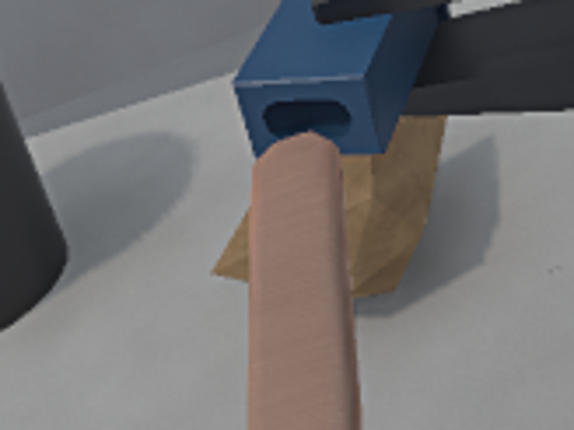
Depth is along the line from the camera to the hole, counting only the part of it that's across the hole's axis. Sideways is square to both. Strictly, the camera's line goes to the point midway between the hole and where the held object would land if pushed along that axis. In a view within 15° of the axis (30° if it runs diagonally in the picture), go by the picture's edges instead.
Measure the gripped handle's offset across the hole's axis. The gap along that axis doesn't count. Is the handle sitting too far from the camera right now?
No

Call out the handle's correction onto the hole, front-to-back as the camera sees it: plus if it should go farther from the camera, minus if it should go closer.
+2.3 mm

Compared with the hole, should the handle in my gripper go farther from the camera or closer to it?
It should go farther from the camera.

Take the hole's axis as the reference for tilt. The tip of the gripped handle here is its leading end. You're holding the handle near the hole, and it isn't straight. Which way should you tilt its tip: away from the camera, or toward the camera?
toward

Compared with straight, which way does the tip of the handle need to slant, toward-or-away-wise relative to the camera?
Toward the camera

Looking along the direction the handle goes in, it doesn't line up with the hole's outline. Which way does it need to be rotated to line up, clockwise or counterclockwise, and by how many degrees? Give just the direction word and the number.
clockwise 7

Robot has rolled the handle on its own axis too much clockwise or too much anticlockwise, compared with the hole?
anticlockwise

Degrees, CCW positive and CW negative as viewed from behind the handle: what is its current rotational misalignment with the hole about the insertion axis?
7°

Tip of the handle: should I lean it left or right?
Right.

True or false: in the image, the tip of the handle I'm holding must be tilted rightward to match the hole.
True

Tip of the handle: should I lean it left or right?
Right.
